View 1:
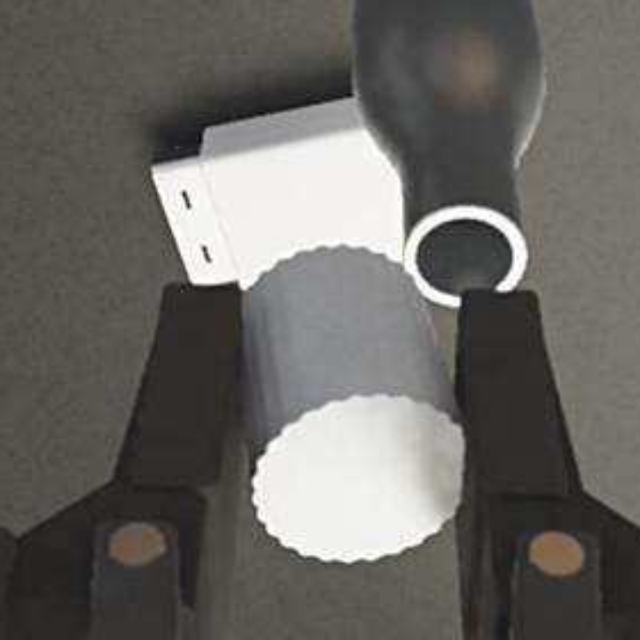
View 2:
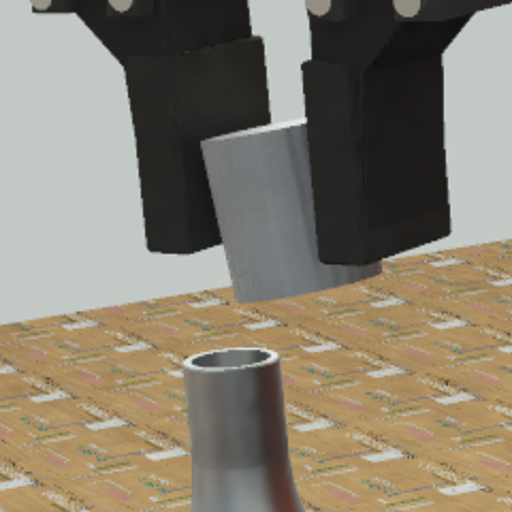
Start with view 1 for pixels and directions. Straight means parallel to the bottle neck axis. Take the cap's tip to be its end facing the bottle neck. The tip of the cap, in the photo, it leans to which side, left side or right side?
left
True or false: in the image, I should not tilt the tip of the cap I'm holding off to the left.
True
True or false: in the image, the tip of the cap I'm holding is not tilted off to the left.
False
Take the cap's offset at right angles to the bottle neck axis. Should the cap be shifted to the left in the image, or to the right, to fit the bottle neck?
It should be shifted to the right.
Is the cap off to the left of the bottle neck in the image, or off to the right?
It's off to the left.
